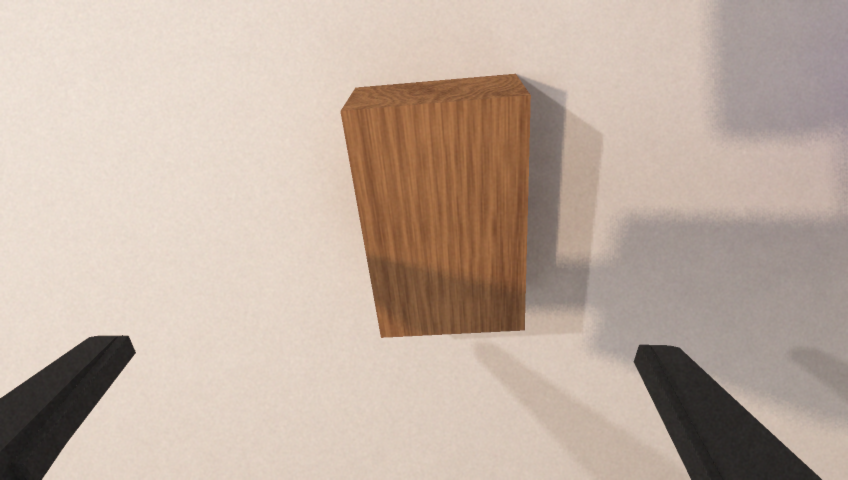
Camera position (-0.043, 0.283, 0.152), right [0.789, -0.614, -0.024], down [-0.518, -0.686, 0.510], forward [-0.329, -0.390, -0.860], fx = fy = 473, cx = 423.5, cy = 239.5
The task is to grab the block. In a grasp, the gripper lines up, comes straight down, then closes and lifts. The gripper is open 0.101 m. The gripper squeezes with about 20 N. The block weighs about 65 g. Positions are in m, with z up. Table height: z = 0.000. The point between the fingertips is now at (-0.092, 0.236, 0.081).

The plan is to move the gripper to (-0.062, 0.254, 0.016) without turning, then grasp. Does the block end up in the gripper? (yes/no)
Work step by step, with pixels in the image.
Open fingertips: (266, 100) and (621, 103)
Their height above the table: 0.016 m
Way in: clear.
The fingers overlap it by 0.011 m from their tips.
Width at the pads: 0.049 m
Once gripped, the pads press on it head-on.
Weight: about 65 g
Center of mass: (443, 214), 0.038 m horizontally from the middle of where it's gripped
The pads can hold that.
Answer: yes

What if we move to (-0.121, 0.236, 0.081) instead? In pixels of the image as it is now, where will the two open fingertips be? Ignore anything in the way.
(58, 400) and (512, 410)

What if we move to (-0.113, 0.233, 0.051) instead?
(158, 308) and (527, 314)
